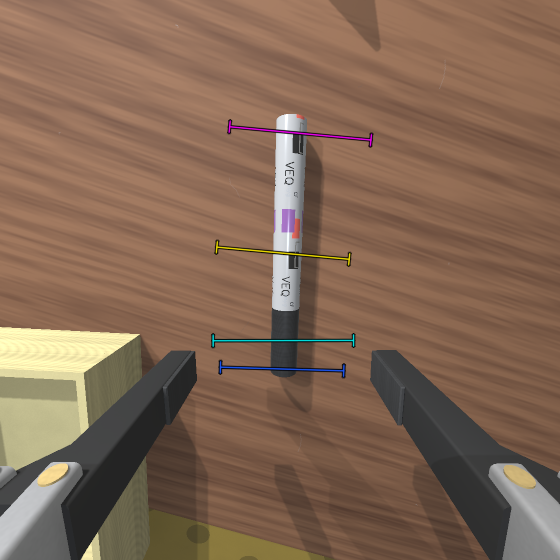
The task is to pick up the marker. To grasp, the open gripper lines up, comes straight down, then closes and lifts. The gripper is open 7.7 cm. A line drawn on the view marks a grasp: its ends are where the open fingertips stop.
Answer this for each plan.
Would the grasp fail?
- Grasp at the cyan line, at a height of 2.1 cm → Yes.
